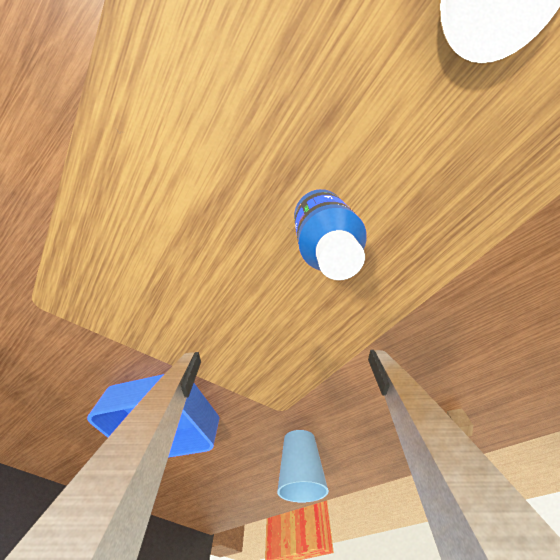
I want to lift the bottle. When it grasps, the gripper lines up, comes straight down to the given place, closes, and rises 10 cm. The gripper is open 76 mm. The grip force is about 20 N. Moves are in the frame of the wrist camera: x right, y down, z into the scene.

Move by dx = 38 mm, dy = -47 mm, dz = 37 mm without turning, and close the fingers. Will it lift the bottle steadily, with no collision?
No.

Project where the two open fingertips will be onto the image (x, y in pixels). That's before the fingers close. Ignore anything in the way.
[282, 260] and [408, 257]

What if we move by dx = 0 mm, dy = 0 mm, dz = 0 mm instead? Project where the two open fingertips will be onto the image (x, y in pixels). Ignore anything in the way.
[201, 356] and [369, 354]

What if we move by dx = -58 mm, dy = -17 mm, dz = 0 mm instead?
[72, 318] and [240, 315]
